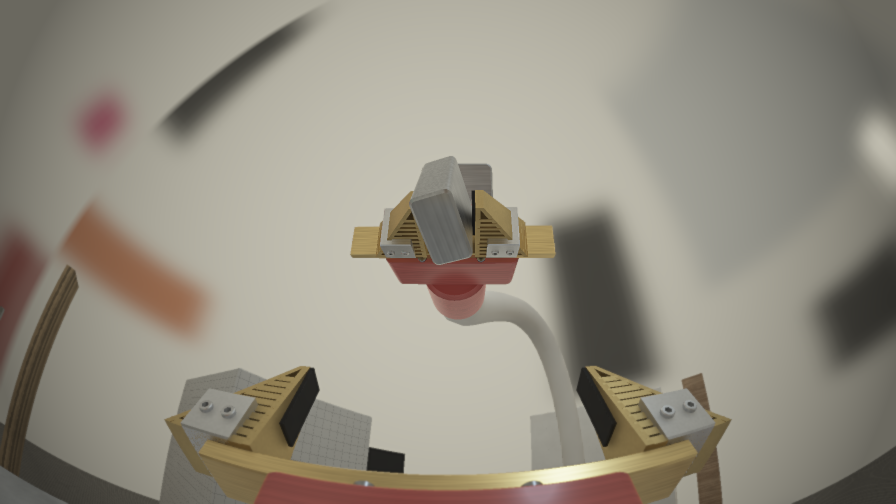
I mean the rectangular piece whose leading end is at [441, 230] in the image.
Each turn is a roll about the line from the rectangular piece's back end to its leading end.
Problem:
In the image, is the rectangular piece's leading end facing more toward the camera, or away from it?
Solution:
toward
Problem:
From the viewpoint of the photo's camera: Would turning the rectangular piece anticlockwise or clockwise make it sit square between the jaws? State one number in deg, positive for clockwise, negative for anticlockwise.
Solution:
16
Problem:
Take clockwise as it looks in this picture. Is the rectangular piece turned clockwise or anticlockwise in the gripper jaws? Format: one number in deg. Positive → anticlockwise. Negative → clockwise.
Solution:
16
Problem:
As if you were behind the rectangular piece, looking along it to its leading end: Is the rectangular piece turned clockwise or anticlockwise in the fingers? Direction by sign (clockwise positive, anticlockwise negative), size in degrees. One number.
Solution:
16
